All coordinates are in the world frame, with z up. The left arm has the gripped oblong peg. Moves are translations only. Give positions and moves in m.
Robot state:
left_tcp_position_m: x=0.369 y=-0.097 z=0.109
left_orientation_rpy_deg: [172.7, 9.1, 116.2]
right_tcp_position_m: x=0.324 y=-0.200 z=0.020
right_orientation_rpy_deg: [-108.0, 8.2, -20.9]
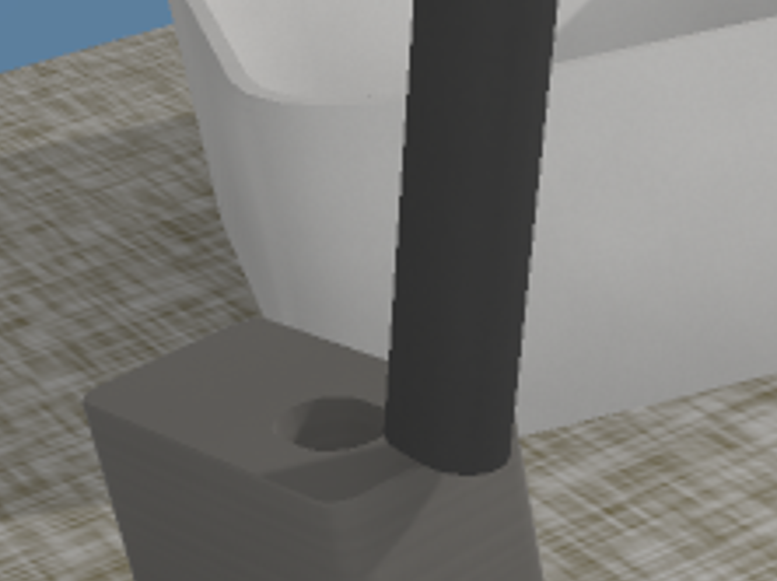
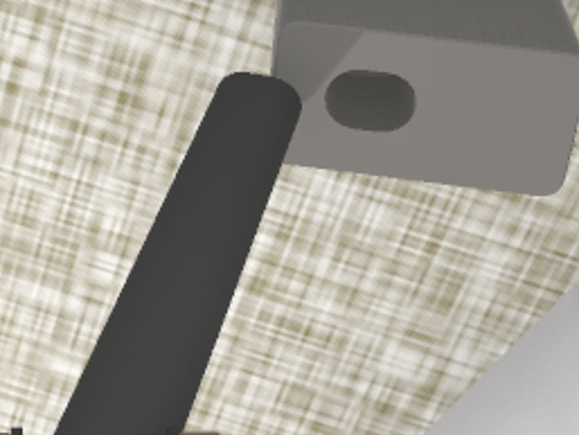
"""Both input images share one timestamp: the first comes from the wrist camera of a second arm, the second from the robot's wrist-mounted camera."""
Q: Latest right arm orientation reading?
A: [-108.0, 8.2, -20.9]

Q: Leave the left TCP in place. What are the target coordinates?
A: x=0.369 y=-0.097 z=0.109

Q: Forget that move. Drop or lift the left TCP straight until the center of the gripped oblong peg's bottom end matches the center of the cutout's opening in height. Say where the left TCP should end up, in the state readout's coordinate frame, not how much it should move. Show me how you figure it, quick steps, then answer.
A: Now at x=0.369 y=-0.097 z=0.109
Move by x=0.000 y=0.000 z=-0.002
x: 0.369 + 0.000 = 0.369
y: -0.097 + 0.000 = -0.097
z: 0.109 - 0.002 = 0.107
Final answer: x=0.369 y=-0.097 z=0.107
